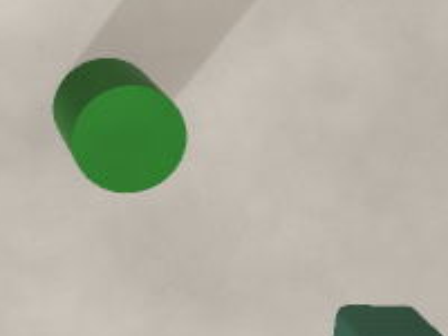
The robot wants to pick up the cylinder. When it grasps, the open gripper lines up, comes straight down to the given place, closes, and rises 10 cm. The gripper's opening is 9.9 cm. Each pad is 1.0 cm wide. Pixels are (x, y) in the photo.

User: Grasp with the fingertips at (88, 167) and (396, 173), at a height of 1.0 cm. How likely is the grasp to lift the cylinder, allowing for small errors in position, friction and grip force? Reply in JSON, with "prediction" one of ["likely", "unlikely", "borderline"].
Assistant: {"prediction": "unlikely"}
